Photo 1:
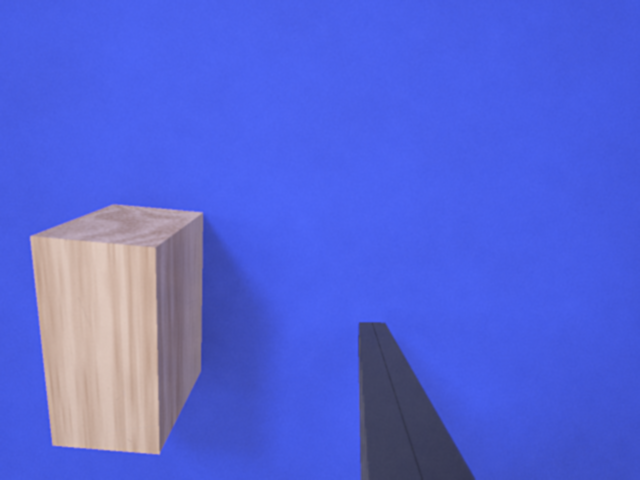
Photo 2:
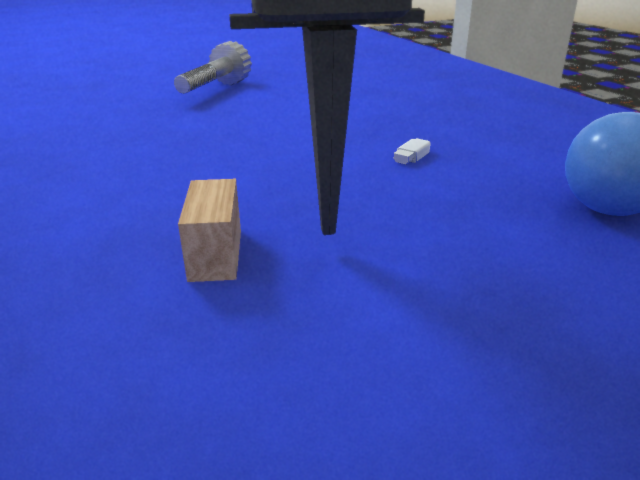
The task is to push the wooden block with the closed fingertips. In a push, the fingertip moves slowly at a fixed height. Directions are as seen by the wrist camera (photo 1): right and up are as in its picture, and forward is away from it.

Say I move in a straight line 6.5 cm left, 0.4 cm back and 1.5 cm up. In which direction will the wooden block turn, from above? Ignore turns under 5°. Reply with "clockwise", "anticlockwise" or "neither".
anticlockwise
